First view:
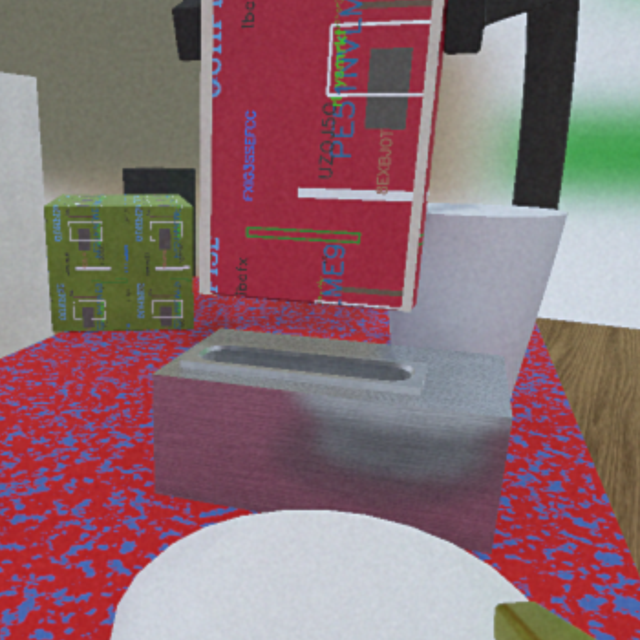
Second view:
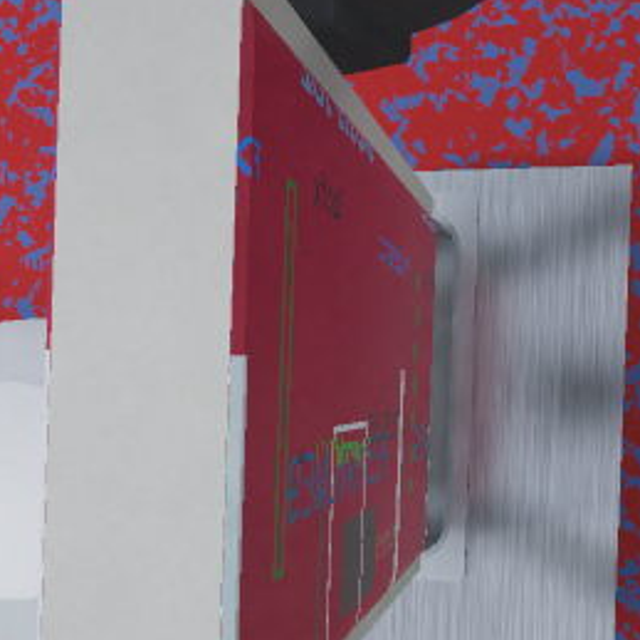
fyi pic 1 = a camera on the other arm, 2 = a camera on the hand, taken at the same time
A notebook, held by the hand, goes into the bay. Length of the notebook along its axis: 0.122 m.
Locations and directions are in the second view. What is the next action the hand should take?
It's lined up and straight, so slide it straight in.

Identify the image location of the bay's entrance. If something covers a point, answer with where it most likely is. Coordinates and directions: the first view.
(303, 361)

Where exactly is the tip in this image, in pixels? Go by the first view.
(306, 297)

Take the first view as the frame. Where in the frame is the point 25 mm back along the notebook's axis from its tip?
(310, 226)

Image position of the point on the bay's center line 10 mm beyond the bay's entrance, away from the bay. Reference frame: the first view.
(304, 335)

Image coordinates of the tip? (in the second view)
(384, 385)

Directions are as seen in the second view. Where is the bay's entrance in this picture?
(403, 385)

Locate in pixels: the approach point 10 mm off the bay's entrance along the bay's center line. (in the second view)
(395, 384)

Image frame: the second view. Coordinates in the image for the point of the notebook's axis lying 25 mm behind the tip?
(359, 385)

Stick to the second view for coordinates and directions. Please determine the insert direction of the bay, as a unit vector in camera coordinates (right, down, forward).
[0.31, 0.01, 0.95]

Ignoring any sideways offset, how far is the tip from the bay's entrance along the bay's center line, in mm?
23.7 mm

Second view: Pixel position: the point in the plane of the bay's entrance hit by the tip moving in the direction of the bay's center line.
(403, 385)

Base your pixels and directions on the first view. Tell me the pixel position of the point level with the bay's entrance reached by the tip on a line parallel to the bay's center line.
(303, 361)

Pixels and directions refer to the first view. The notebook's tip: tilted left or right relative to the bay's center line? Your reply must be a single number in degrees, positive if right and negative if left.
-0.3
